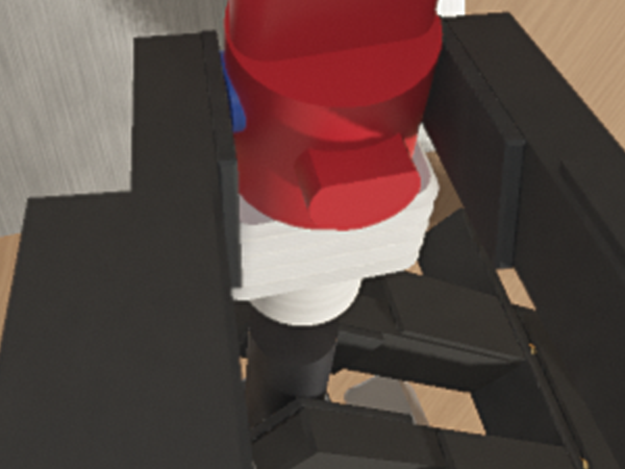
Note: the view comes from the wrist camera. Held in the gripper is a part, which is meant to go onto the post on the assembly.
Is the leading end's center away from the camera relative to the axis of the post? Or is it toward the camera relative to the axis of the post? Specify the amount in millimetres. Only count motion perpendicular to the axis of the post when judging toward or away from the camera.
toward, 0.2 mm
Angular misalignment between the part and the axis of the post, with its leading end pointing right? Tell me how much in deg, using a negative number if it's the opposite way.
0
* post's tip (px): (293, 323)
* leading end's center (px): (298, 268)
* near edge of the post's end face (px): (288, 364)
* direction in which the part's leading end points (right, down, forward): [0.01, 0.65, 0.76]
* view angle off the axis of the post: 27 deg
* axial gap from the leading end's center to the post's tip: 22.8 mm
